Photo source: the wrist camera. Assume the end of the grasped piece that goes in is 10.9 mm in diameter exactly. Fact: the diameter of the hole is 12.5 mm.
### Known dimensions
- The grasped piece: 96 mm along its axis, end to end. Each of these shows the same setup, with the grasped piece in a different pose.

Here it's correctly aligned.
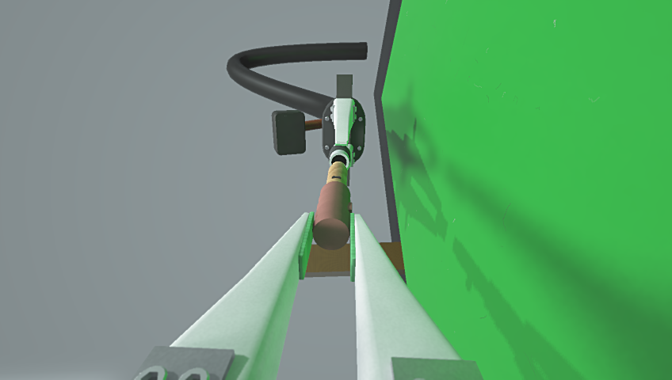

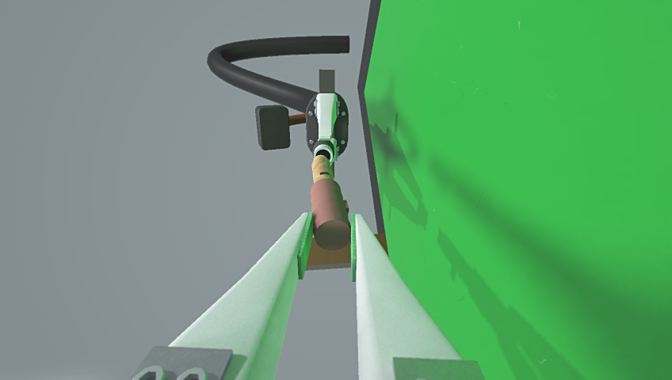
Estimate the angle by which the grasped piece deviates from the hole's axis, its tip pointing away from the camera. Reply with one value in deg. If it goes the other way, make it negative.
-2

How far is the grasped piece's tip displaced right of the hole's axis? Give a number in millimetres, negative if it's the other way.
-1

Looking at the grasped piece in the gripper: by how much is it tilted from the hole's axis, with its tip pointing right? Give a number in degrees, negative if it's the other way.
-6

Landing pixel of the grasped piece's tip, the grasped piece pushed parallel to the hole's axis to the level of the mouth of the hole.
[321, 152]

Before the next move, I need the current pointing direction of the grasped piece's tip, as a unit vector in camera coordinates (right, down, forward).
[-0.10, -0.43, 0.90]

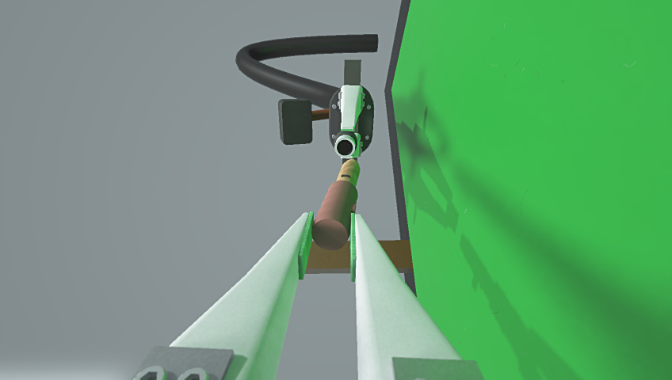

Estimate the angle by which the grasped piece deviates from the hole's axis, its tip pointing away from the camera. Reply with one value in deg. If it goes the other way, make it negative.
-1

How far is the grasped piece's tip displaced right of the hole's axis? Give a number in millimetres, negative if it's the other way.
7

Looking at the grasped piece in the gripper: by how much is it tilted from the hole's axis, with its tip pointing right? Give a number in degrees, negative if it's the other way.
4

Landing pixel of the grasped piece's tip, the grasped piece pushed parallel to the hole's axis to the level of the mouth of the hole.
[352, 161]

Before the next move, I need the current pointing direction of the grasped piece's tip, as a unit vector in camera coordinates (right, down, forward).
[0.16, -0.39, 0.91]

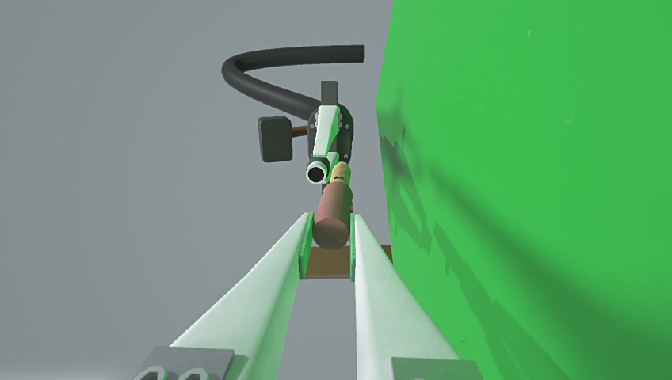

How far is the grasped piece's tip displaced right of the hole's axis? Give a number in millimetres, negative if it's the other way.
18

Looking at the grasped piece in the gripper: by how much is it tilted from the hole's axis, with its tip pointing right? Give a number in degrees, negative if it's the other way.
1

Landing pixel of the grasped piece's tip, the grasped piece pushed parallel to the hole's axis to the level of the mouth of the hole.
[342, 168]

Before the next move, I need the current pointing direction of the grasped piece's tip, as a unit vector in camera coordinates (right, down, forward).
[0.08, -0.37, 0.93]

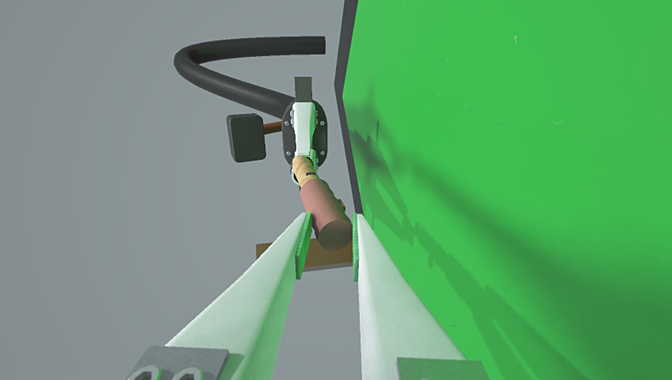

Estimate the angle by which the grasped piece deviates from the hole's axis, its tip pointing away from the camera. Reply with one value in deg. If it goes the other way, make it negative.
-1

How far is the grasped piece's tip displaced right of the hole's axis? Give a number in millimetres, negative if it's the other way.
-2

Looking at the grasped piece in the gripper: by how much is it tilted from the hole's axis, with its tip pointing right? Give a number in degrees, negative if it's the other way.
-11

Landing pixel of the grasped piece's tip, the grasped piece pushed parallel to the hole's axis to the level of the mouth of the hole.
[300, 161]

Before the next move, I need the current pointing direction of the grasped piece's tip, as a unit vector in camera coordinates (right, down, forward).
[-0.28, -0.42, 0.86]

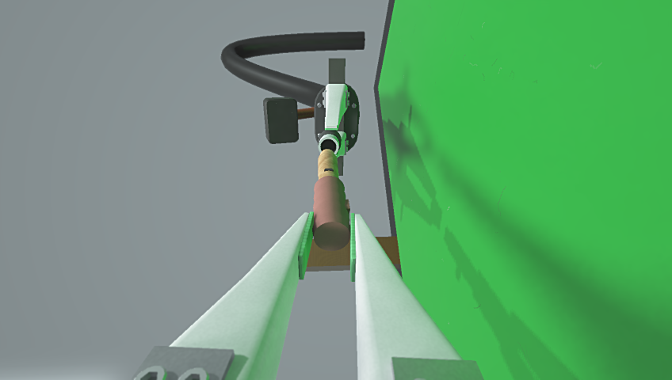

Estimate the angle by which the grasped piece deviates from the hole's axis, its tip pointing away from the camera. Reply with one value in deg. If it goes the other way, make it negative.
-4

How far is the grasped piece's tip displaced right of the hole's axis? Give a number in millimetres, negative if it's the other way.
1

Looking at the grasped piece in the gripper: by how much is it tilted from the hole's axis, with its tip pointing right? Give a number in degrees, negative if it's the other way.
-6

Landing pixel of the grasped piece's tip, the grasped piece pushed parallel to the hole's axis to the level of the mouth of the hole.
[328, 151]

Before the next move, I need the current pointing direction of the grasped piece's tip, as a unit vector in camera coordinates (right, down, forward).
[-0.05, -0.48, 0.88]

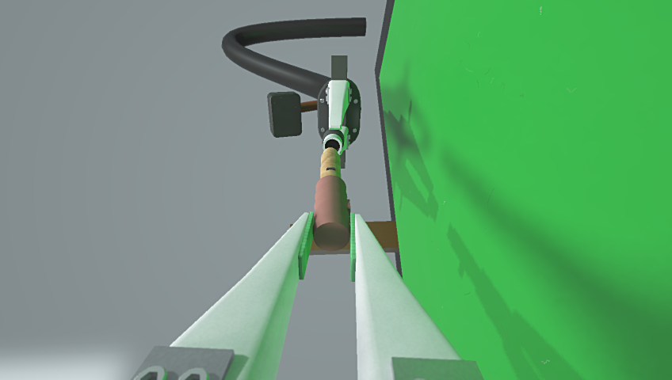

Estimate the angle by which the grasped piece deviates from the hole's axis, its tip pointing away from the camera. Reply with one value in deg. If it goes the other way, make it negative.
-3

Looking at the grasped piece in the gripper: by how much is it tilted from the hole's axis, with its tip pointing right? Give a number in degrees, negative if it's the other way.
-4

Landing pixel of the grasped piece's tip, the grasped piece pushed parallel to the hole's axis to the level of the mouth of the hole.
[332, 143]

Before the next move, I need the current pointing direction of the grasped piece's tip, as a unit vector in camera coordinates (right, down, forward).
[-0.02, -0.49, 0.87]

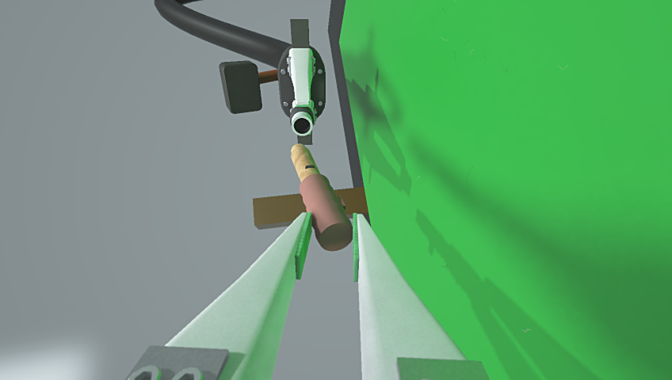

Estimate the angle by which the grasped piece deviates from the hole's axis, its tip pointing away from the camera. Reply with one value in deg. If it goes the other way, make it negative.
1

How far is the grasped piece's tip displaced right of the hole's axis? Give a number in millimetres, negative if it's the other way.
-3

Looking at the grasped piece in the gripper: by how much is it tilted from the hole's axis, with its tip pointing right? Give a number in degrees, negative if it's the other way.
-10

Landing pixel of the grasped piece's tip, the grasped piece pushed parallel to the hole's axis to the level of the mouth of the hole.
[298, 140]

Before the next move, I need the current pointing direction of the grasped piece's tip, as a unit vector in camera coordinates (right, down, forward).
[-0.28, -0.52, 0.81]
